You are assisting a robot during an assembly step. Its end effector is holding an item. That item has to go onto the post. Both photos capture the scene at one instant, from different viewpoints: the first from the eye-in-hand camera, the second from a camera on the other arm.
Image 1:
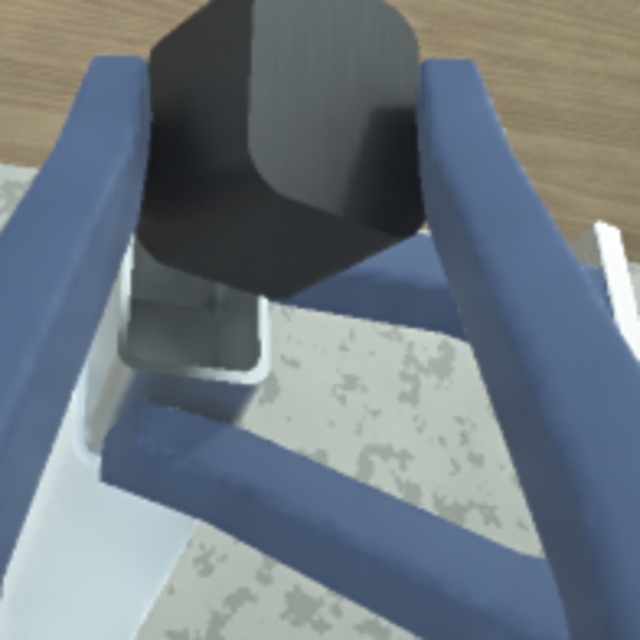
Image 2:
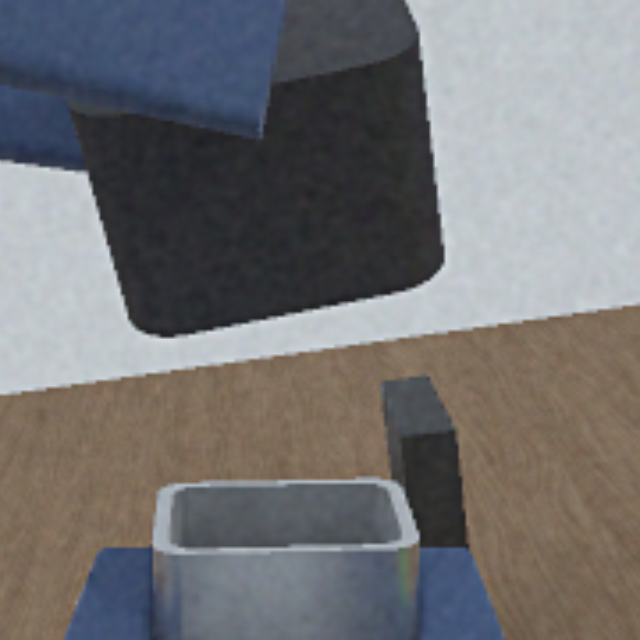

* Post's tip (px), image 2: [283, 513]
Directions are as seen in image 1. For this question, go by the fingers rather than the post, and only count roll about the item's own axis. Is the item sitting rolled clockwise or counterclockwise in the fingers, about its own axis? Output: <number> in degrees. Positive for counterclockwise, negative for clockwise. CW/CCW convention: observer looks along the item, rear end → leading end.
-1
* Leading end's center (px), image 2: [278, 247]
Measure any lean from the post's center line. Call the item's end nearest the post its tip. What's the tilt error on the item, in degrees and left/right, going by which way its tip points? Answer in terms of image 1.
23° left
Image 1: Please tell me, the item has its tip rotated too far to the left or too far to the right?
Too far to the left.
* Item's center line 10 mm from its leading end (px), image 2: [261, 163]
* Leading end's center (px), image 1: [225, 165]
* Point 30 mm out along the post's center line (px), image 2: [280, 240]
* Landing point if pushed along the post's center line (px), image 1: [174, 285]
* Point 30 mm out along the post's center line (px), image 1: [251, 162]
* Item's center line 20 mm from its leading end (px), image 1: [319, 104]
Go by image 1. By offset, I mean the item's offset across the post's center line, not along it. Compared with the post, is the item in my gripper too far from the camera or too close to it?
It's too close to the camera.
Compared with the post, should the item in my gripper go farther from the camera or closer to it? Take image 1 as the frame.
It should go farther from the camera.
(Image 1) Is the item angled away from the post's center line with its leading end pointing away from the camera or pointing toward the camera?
Away
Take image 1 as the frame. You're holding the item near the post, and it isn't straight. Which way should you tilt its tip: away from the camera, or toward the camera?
toward
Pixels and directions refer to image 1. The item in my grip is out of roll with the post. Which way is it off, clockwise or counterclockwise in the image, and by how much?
Counterclockwise, by 2°.
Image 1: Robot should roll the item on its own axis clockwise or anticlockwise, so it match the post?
clockwise
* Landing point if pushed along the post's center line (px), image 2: [281, 503]
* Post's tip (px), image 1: [195, 288]
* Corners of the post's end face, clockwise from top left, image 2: [159, 483], [398, 478], [423, 548], [150, 554]
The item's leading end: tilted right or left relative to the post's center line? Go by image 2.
Right
